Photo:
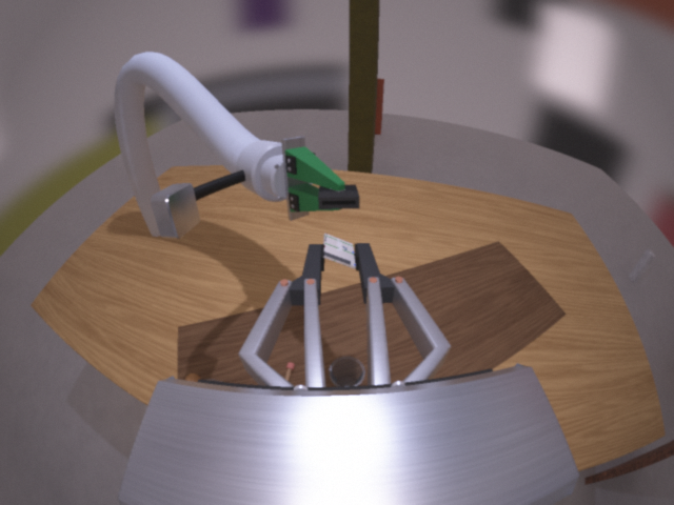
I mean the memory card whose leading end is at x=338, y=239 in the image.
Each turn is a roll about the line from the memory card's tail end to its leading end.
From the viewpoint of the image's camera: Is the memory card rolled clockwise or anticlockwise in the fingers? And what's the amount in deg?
clockwise, 25 degrees
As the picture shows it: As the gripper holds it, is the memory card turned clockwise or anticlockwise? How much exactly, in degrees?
clockwise, 25 degrees
